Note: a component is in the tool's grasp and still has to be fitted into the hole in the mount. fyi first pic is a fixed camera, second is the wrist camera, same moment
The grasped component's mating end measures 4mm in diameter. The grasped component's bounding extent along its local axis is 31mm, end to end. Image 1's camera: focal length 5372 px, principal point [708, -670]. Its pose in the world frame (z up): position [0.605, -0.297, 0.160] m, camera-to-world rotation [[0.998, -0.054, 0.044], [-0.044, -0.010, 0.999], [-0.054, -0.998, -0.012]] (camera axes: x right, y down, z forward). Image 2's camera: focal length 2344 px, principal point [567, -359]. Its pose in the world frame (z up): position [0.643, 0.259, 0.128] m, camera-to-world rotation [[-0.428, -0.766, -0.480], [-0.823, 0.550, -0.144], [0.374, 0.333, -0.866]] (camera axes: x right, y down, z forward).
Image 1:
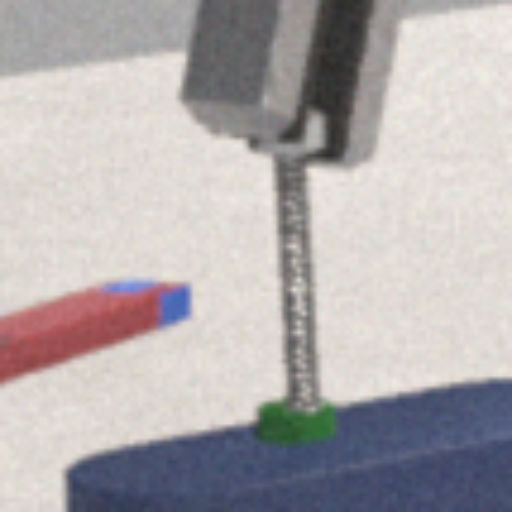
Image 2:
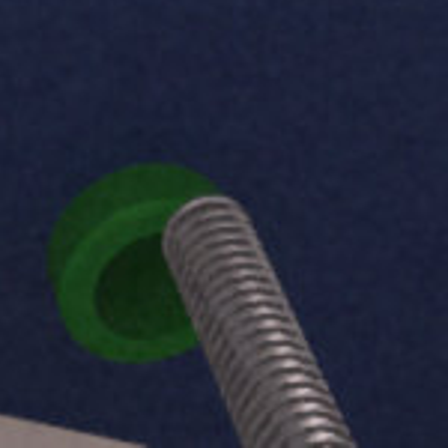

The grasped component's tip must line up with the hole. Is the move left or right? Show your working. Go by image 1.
Tip at [303, 408], hole at [294, 404]
Gap along the axis ≈ 0.2 mm
Pushed straight in, it lands at [304, 410]
Its miss has a component of 9.3 px right
Scale that way ≈ 9.46 px/mm
Offset = 9.3 / 9.46 = 1.0 mm
=> left
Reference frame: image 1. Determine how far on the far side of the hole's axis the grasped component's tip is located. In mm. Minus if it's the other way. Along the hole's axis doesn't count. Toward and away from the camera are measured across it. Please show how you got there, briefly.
Image 1: tip at [303, 408], hole at [294, 404]
Image 2: tip at [204, 230], hole at [156, 286]
Let g be the gap along the axis, d the offset away from image 1's camera, and s the offset to the right in image 1
s ≈ 1.0 mm
In image 1 it looks -0.5 mm out along the axis: 0.98 g + 0.2 d = -0.5
In image 2 it looks 2.8 mm across the axis (right is positive): -0.96 d - 0.28 s = 2.8
Solving: g = 0.1 mm, d = -3.2 mm
=> -3.2
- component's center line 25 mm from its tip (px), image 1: [290, 173]
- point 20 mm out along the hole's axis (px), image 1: [284, 217]
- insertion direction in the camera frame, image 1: [0.05, 1.00, 0.01]
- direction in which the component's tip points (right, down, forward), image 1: [0.05, 1.00, 0.01]
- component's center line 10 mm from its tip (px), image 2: [264, 367]
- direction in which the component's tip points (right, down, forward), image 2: [-0.37, -0.33, 0.87]
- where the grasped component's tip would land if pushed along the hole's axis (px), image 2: [203, 229]
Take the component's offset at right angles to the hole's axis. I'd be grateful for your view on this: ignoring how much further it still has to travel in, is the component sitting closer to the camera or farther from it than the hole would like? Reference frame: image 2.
closer
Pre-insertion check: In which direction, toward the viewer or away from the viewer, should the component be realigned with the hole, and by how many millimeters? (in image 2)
Away from the viewer, 1.8 mm
